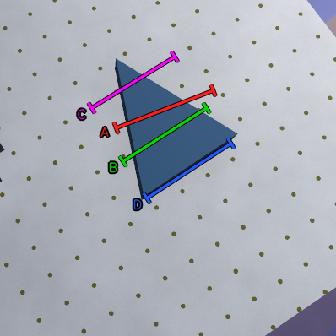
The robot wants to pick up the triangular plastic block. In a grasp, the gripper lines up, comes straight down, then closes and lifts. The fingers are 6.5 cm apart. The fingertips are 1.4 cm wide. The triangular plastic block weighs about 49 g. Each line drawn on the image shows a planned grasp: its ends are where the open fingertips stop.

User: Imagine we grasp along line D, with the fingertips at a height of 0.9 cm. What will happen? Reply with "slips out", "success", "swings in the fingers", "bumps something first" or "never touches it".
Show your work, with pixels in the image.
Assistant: Open fingertips: [146, 198] and [230, 143]
Way in: a finger hits the triangular plastic block at [230, 129].
Answer: bumps something first
